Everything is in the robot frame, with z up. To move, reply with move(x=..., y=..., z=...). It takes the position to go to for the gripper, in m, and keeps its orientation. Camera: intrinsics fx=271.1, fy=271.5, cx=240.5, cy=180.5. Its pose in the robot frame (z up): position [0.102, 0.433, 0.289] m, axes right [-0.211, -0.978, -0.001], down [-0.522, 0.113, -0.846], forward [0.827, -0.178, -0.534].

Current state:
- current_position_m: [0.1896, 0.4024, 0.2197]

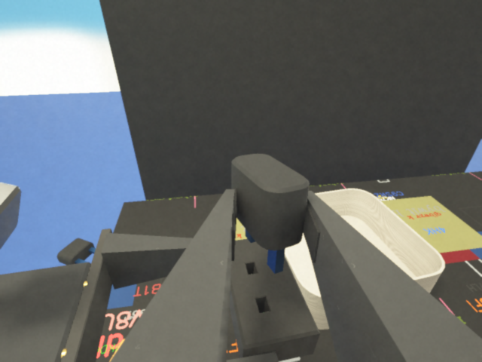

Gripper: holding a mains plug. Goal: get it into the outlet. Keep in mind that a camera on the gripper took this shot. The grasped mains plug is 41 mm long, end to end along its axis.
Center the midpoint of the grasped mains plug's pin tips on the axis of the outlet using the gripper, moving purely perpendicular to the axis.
move(x=0.1919, y=0.4026, z=0.2197)

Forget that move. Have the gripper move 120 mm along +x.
move(x=0.3096, y=0.4024, z=0.2197)
